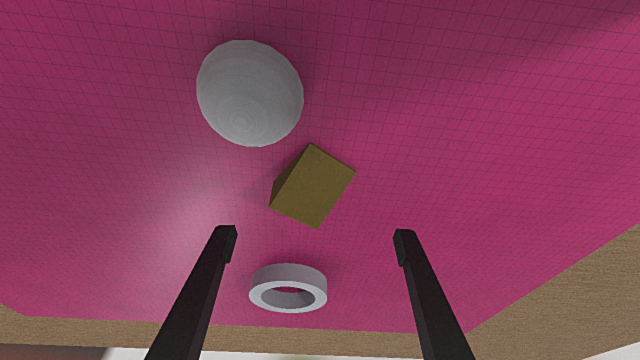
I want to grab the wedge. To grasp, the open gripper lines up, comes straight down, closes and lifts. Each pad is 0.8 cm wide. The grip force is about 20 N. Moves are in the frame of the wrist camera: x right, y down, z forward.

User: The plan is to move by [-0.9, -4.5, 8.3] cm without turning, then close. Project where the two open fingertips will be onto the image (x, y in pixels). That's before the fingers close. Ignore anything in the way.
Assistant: [258, 153] and [353, 155]

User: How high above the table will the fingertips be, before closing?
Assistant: 0.6 cm

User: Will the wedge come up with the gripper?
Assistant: No
